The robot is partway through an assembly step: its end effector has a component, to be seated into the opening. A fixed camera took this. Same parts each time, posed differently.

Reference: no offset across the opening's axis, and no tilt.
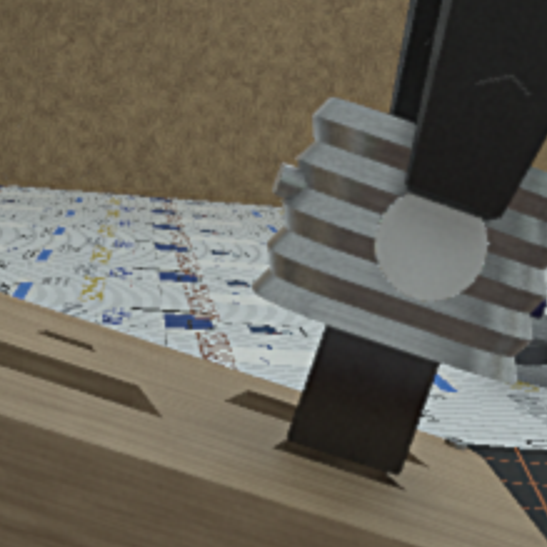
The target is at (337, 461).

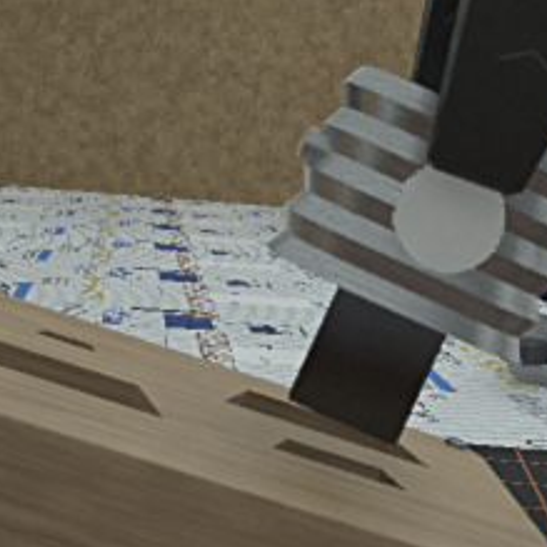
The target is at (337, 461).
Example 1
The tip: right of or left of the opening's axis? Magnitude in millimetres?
Left, 2 mm

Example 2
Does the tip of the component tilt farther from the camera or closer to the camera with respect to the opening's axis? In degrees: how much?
Closer, 1°
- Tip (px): (338, 417)
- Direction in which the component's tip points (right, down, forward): [-0.42, 0.91, 0.00]

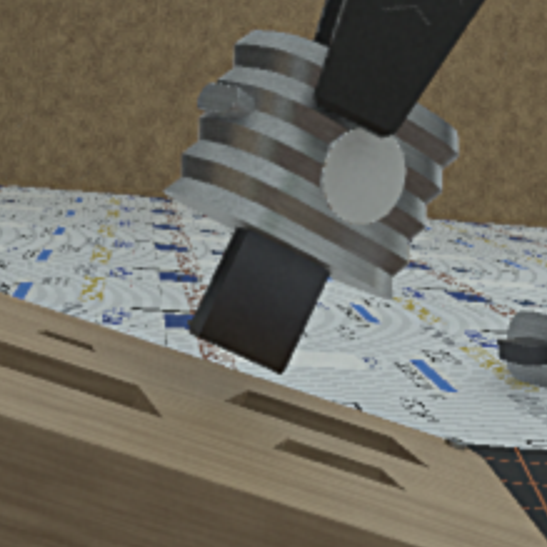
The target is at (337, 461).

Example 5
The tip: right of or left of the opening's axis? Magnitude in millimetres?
Left, 24 mm

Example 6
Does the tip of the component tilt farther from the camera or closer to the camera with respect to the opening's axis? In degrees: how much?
Closer, 8°
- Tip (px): (229, 352)
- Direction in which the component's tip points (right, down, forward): [-0.41, 0.90, -0.14]

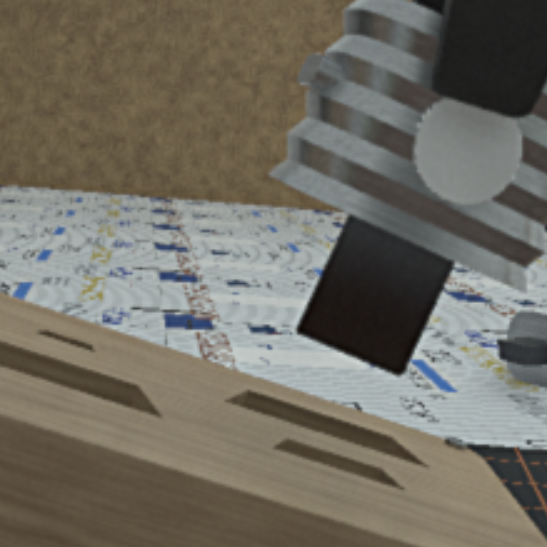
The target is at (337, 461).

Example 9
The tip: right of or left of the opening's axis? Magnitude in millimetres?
Left, 5 mm

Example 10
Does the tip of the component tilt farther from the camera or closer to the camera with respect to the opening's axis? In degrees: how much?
Closer, 1°
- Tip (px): (342, 350)
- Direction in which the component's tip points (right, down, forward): [-0.42, 0.91, -0.01]

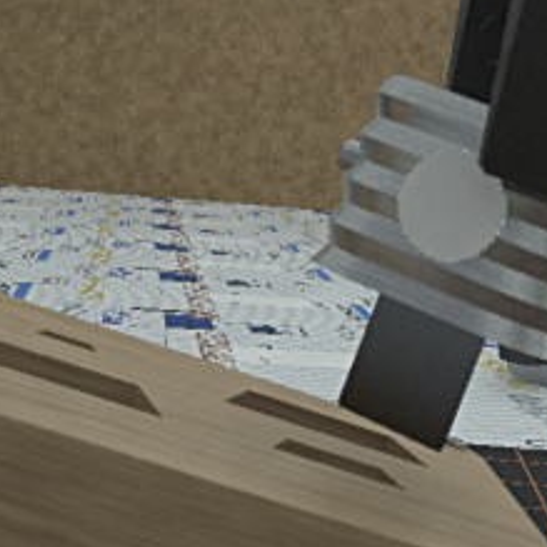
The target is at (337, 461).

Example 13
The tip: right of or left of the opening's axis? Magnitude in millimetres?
Right, 7 mm

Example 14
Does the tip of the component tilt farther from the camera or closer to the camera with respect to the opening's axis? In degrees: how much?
0°
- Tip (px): (396, 428)
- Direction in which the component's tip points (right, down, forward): [-0.36, 0.93, 0.02]

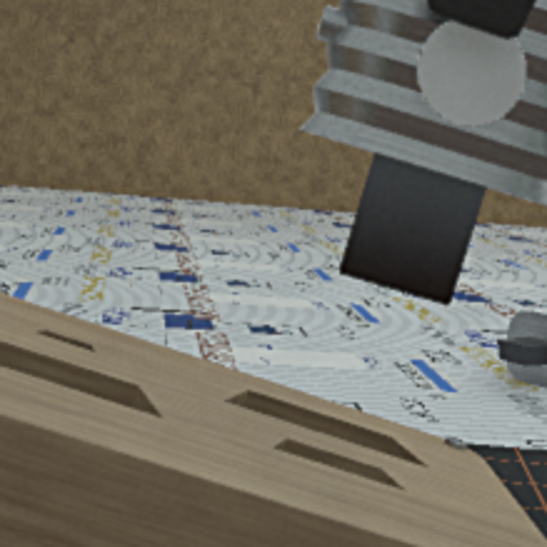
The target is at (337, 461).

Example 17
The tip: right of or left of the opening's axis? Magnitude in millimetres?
Left, 1 mm

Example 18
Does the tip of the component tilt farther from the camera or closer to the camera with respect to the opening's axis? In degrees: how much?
0°
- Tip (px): (391, 287)
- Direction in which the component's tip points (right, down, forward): [-0.29, 0.96, 0.01]
